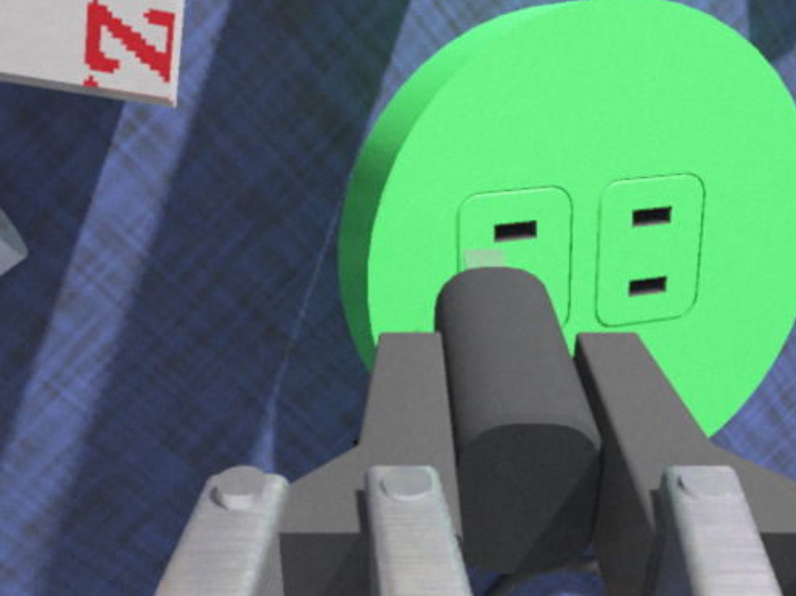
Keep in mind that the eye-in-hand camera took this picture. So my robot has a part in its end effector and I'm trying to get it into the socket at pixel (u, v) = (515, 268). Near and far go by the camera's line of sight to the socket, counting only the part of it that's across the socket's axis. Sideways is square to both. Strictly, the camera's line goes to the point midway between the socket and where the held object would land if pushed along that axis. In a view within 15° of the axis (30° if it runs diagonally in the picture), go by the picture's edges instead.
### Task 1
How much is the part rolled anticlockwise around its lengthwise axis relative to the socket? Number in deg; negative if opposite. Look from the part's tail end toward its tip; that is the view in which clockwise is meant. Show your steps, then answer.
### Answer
Across its tip, its midline runs from (460,288) to (499,288)
Matched to the socket, that would run from (460,289) to (499,288)
So it's rolled about 1° clockwise
Final answer: -1

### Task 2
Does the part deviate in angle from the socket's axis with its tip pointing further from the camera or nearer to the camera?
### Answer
further

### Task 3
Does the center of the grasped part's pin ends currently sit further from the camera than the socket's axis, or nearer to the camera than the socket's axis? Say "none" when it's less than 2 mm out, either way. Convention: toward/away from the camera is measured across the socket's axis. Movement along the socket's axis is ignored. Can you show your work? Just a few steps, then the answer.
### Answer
Tip at (480,288), socket at (515,268)
Gap along the axis ≈ 7.4 mm
Pushed straight in, it lands at (463,279)
Its miss has a component of 40.7 px nearer to the camera
Scale that way ≈ 5.21 px/mm
Offset = 40.7 / 5.21 = 7.8 mm
Final answer: nearer

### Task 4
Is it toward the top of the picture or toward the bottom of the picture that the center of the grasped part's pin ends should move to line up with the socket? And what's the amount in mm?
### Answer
up, 5.7 mm

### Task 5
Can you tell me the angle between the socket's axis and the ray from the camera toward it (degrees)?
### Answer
28°

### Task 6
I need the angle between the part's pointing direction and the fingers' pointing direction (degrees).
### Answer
0°

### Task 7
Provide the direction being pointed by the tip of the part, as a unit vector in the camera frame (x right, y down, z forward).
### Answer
[0.00, -0.53, 0.85]
